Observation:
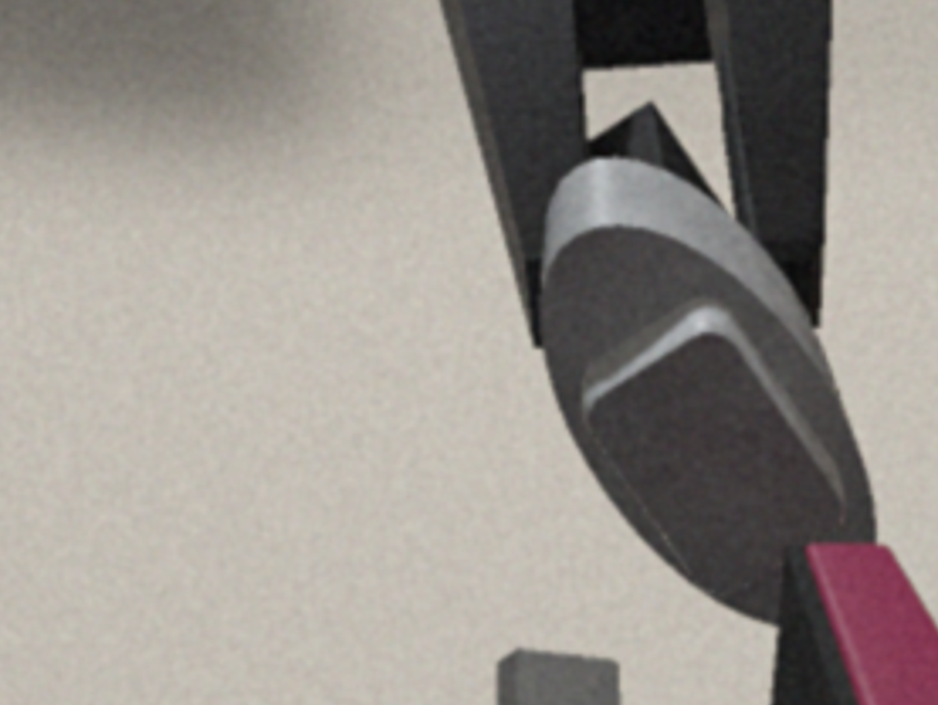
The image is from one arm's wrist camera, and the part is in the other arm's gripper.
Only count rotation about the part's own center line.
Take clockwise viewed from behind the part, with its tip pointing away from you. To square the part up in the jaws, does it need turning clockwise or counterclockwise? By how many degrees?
29.8° counterclockwise

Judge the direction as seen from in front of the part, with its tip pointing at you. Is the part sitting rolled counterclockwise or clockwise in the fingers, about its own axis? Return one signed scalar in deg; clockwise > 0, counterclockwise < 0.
-29.8

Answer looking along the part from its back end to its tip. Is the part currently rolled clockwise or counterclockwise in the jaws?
clockwise
